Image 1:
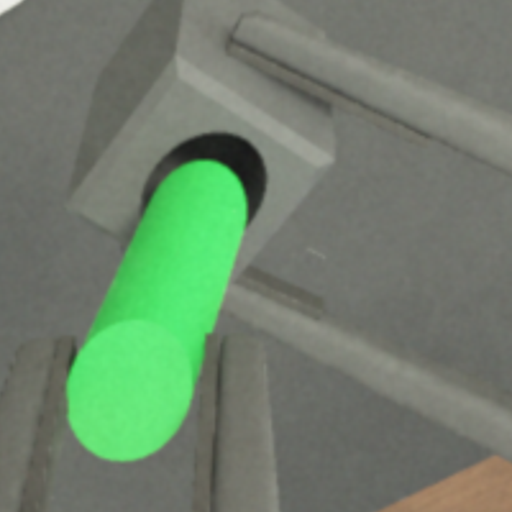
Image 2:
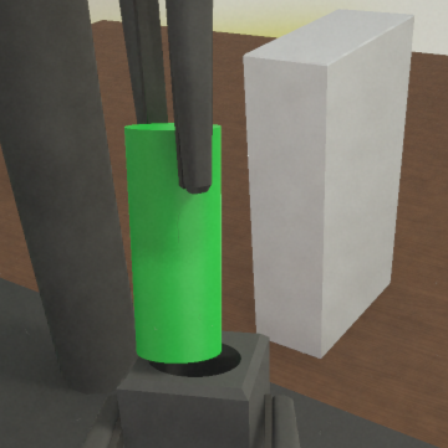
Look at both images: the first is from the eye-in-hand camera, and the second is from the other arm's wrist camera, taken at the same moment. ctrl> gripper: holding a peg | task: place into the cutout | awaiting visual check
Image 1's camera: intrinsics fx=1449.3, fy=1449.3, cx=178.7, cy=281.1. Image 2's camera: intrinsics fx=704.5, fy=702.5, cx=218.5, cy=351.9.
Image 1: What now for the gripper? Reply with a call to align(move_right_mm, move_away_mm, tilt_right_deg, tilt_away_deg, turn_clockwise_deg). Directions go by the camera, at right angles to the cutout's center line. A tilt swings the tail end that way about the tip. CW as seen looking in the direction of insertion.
align(0.8, -3.3, 7, 4, 14)

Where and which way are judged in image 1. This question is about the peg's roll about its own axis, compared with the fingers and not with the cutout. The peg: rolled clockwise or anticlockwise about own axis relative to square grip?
Clockwise

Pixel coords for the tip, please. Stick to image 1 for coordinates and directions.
[194, 221]

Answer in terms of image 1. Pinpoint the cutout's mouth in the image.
[202, 195]

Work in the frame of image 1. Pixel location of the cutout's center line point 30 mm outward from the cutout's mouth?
[193, 301]

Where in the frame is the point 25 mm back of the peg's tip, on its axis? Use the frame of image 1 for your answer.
[165, 295]

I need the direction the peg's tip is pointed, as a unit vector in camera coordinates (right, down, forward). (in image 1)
[0.16, -0.43, 0.89]

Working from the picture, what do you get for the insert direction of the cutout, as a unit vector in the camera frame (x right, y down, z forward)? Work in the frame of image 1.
[0.06, -0.52, 0.85]

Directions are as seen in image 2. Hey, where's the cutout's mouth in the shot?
[194, 357]

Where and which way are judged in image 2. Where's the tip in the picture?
[179, 350]

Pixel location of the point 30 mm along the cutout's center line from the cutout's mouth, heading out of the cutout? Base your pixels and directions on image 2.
[185, 238]

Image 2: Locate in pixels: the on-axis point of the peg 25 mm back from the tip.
[176, 247]

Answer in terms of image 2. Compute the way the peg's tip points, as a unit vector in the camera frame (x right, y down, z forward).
[0.00, 0.92, 0.40]

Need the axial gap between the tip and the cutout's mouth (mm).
2

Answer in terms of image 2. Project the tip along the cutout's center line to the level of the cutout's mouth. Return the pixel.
[179, 358]

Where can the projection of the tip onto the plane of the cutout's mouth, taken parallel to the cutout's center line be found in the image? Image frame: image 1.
[195, 214]

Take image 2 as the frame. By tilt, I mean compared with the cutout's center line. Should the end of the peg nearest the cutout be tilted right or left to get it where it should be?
right

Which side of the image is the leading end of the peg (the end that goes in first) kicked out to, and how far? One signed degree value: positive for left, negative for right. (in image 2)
2.9°
